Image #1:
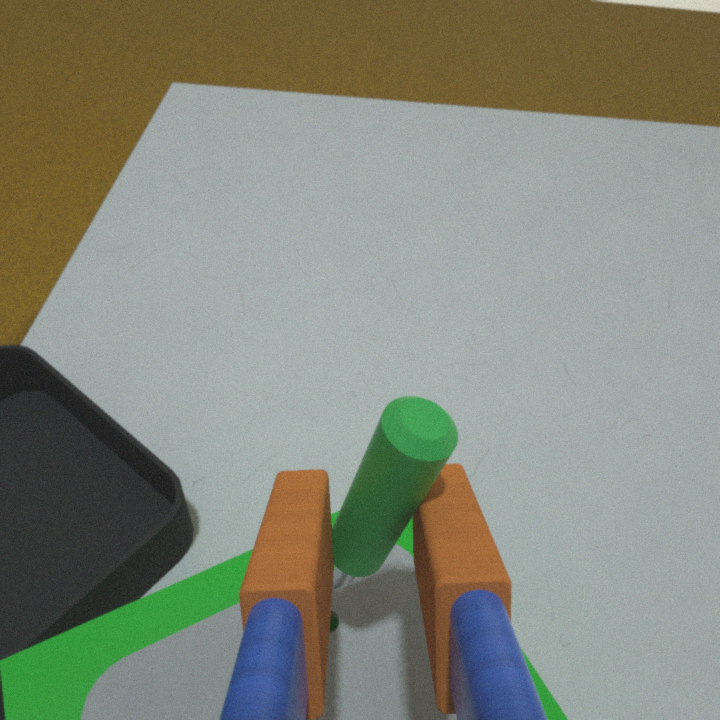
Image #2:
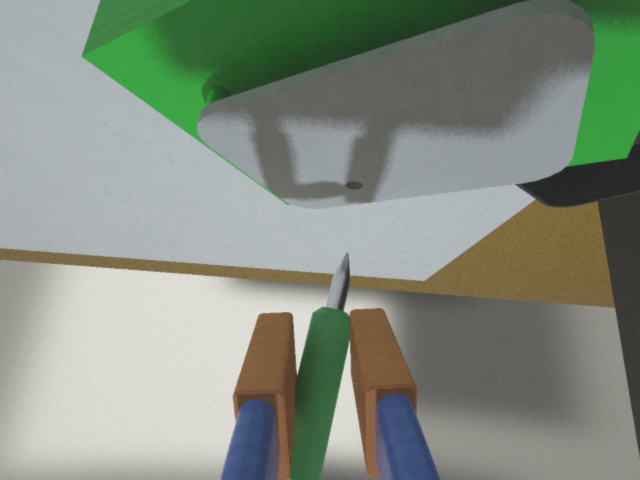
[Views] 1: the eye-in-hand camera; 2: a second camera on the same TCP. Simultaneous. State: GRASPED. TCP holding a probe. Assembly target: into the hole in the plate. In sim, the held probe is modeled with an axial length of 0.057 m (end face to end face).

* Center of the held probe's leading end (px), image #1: (336, 586)
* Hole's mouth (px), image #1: (328, 621)
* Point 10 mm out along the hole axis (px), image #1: (329, 605)
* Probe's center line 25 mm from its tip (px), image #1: (366, 529)
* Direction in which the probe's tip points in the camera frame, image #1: [-0.24, 0.68, 0.69]
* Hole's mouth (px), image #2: (354, 185)
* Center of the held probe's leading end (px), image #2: (347, 253)
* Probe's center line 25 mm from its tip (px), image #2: (326, 344)
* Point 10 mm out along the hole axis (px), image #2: (352, 217)
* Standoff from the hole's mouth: 21 mm
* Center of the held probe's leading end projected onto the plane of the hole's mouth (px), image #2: (351, 185)
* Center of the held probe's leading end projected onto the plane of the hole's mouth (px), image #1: (331, 621)
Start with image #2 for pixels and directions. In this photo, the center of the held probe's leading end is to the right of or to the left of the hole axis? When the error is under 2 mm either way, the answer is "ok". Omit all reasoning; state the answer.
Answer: ok
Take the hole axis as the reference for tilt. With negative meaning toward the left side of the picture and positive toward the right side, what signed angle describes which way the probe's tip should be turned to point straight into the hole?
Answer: -9°
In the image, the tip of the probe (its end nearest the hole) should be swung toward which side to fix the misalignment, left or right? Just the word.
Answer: left
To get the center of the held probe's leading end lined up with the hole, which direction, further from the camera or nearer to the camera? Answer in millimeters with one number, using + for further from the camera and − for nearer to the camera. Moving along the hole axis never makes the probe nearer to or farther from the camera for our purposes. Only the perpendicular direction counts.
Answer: 0
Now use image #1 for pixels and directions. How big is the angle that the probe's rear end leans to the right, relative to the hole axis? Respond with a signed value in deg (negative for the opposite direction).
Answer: 9
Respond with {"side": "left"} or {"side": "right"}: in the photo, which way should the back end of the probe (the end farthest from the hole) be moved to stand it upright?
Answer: {"side": "left"}
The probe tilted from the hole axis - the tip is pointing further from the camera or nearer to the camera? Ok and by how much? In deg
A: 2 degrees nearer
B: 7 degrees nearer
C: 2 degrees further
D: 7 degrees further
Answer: A
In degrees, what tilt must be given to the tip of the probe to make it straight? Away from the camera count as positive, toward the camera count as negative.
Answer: +2°
